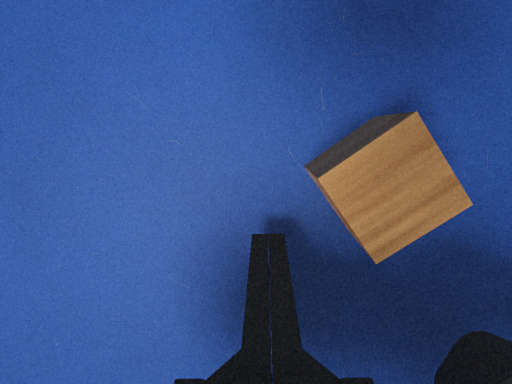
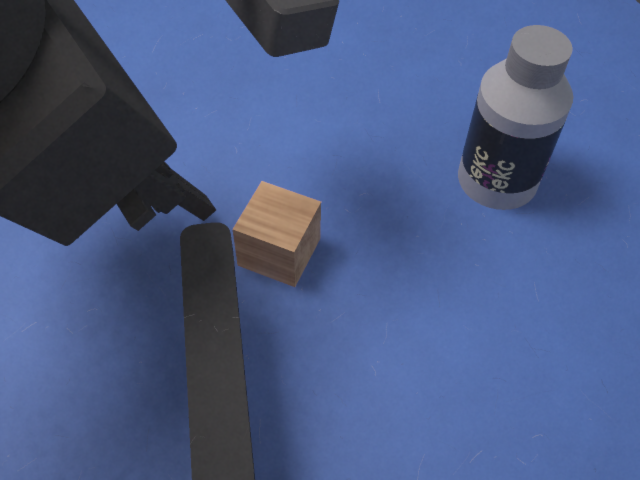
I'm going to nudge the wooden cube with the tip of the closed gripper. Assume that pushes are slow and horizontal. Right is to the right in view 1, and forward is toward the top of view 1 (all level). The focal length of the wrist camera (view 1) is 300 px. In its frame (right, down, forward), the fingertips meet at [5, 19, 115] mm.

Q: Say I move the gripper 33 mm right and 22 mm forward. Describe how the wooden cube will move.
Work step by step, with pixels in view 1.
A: The push goes from [268, 242] to [360, 186].
In view 1, it goes mostly right.
The center of mass is at [375, 182]. Projected to the push's height, it's at [371, 180].
The push's line passes through the center of mass.
Pushing right, through the center of mass, slides it with almost no turn.
Answer: It slides along with almost no turn.

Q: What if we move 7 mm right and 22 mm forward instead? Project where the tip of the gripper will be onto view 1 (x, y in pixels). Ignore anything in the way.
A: [286, 185]
